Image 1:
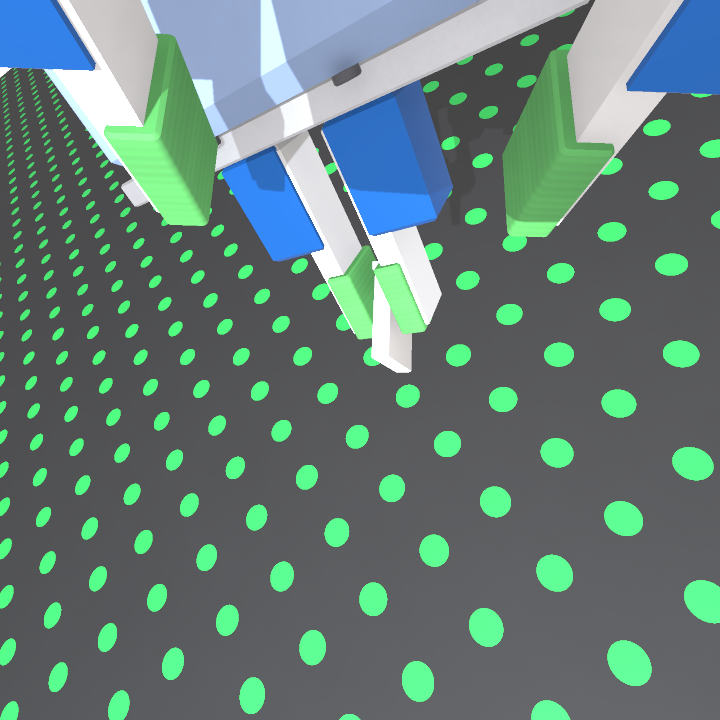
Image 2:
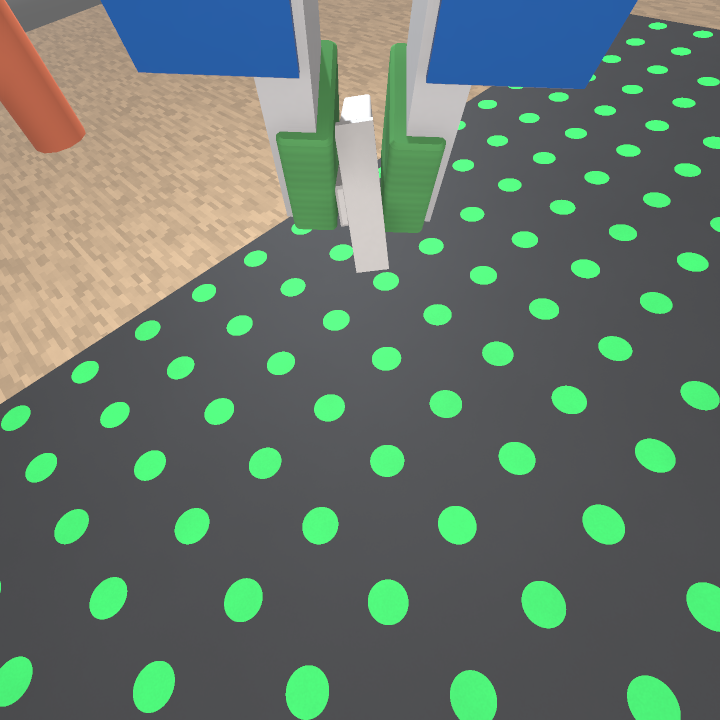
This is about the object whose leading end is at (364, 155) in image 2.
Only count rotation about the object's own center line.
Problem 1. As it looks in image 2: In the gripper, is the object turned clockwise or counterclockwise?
Counterclockwise
